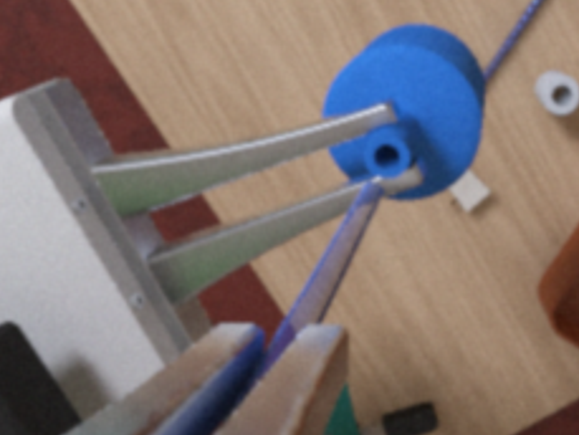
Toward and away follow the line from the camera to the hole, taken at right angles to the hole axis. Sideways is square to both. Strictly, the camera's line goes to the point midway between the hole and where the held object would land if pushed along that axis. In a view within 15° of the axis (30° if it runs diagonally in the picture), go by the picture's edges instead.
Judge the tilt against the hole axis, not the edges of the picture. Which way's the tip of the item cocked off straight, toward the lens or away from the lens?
Away

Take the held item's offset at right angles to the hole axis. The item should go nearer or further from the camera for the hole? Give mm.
Nearer, 1 mm.
